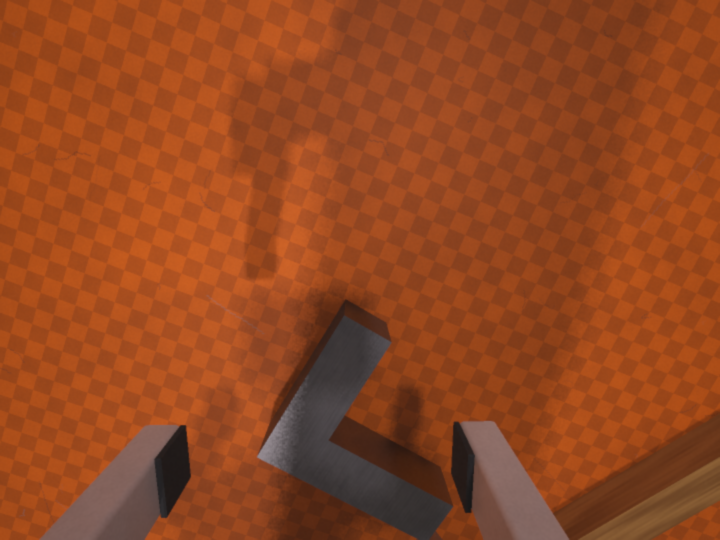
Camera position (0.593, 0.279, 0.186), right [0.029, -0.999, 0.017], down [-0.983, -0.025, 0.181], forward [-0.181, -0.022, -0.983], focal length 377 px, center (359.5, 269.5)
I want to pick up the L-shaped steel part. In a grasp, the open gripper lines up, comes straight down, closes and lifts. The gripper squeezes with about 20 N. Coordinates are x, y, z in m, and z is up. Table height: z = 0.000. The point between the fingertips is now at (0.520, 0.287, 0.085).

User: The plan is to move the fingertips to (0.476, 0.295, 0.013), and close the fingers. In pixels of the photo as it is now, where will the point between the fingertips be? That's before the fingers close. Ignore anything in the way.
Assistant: (315, 434)

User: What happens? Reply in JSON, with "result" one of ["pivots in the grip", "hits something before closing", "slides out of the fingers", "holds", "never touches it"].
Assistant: {"result": "holds"}

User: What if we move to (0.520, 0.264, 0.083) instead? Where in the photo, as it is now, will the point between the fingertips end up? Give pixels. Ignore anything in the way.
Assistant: (398, 446)
